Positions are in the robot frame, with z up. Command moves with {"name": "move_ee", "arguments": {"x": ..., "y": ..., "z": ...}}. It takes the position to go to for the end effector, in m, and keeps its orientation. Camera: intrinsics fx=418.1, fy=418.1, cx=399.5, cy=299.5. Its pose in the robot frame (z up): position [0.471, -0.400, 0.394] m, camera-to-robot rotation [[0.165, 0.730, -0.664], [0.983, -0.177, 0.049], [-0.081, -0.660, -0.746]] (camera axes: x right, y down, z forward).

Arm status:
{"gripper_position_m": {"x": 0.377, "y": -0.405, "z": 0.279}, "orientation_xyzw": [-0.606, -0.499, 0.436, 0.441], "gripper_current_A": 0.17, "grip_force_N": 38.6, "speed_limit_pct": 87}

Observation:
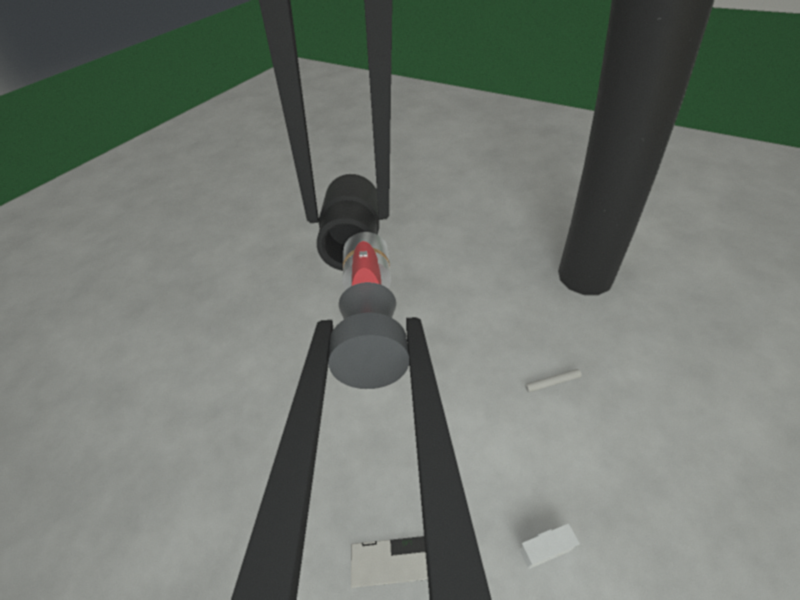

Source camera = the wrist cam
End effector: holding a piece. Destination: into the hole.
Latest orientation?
[-0.606, -0.499, 0.436, 0.441]
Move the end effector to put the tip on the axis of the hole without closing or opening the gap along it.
{"name": "move_ee", "arguments": {"x": 0.376, "y": -0.414, "z": 0.280}}
